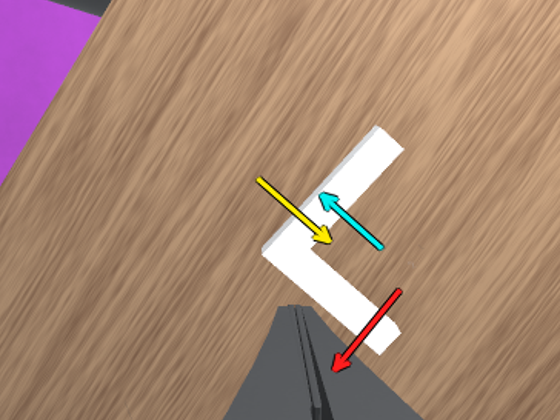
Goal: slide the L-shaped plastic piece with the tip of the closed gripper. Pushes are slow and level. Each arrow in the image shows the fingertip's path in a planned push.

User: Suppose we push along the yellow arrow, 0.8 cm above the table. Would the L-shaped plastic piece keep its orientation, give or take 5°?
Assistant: Yes
